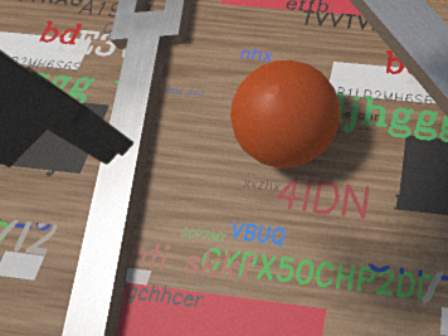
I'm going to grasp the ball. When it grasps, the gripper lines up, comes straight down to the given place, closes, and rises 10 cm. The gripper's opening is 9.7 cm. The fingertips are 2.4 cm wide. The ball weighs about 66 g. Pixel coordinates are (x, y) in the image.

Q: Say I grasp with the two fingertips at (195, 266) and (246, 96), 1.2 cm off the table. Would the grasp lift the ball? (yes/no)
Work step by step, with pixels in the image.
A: Way in: a finger hits the ball at (252, 71).
Answer: no
